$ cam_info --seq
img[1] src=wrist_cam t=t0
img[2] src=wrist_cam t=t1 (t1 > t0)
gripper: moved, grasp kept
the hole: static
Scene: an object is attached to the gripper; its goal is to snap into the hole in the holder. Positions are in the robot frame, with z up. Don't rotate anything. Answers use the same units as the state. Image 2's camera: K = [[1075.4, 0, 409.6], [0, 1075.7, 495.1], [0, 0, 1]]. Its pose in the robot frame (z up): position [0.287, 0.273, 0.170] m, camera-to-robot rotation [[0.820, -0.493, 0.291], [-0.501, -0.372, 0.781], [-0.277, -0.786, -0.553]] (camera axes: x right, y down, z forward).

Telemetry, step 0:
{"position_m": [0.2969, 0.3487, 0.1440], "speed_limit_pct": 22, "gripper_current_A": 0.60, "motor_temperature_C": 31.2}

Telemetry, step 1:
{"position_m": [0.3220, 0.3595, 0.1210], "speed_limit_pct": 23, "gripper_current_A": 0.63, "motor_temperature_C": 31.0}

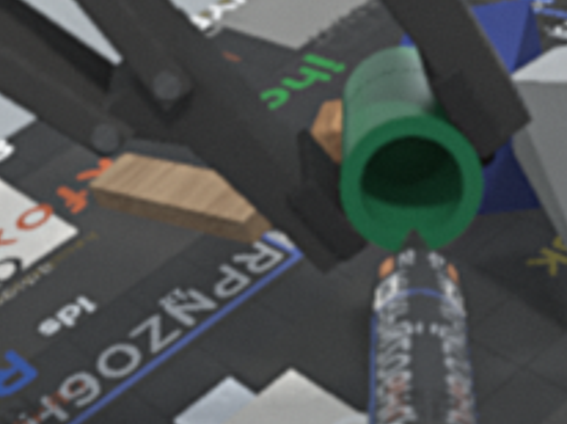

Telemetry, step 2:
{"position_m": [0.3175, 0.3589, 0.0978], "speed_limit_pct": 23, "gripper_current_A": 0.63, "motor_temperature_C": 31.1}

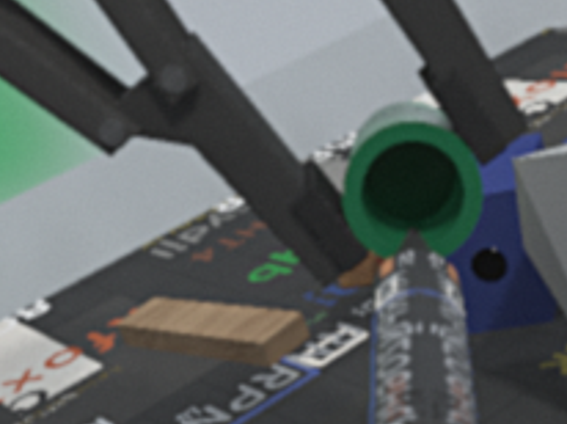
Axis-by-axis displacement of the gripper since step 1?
[-0.0045, -0.0006, -0.0232]
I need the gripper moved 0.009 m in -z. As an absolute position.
[0.3175, 0.3589, 0.0888]
